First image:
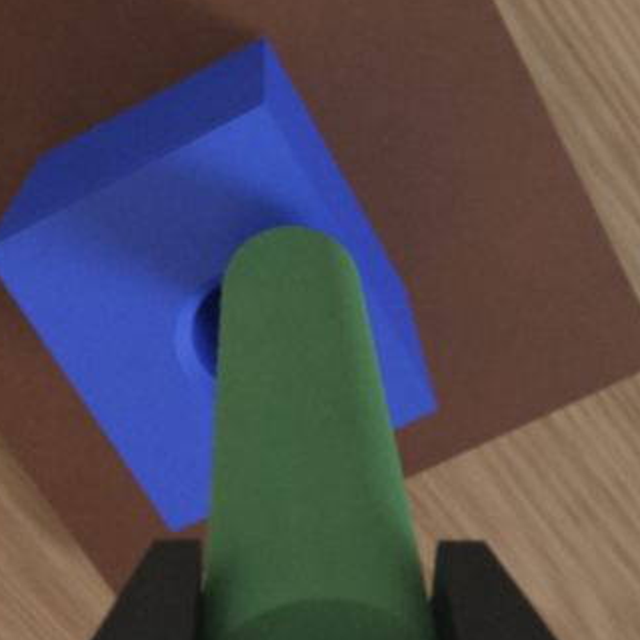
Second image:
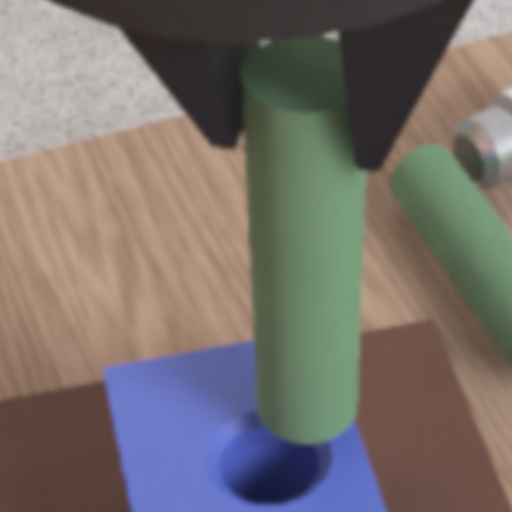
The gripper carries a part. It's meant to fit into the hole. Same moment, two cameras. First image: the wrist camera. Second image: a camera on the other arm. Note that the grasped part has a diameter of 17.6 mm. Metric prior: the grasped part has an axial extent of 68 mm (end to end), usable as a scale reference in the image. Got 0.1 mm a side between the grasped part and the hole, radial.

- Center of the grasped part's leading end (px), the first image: (291, 290)
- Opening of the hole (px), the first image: (257, 340)
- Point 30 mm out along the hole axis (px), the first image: (254, 470)
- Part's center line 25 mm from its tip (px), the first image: (298, 389)
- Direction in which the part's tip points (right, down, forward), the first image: [-0.01, -0.32, 0.95]
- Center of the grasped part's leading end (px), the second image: (307, 405)
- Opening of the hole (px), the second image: (268, 456)
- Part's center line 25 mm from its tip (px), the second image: (306, 301)
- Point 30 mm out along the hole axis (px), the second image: (261, 335)
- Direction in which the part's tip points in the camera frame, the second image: [0.02, 0.61, 0.79]
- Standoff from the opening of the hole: 4 mm
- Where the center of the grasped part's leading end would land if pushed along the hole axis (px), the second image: (307, 421)
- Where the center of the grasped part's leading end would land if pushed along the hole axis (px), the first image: (290, 276)
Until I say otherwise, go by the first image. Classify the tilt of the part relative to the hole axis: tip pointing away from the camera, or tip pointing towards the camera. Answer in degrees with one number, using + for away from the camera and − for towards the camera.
0
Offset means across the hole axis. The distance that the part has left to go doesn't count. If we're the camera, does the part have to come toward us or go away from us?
away from us
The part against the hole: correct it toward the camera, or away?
away
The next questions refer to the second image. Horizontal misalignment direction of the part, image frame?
right
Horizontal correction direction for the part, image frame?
left
